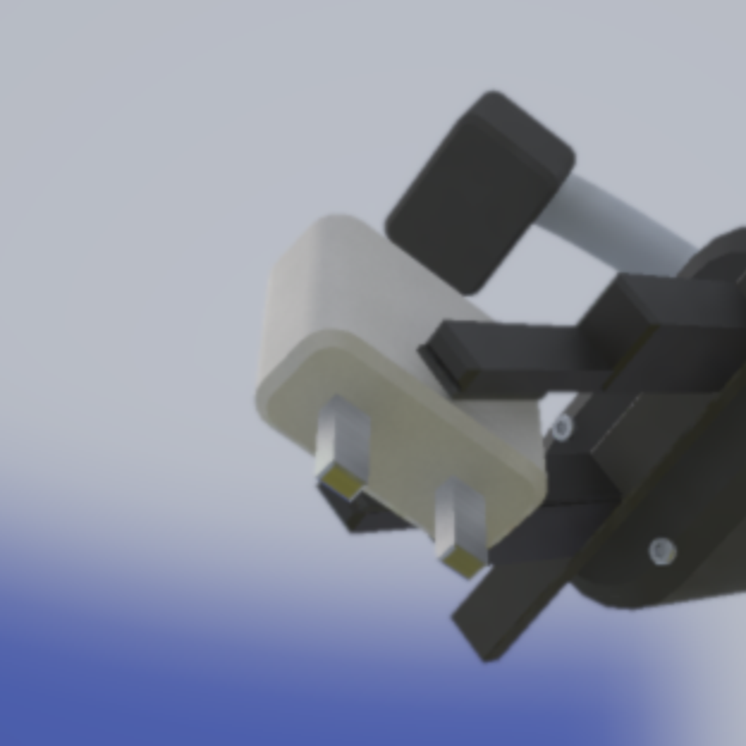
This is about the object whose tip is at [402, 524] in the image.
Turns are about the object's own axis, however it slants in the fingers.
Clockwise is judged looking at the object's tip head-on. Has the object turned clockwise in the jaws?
Yes
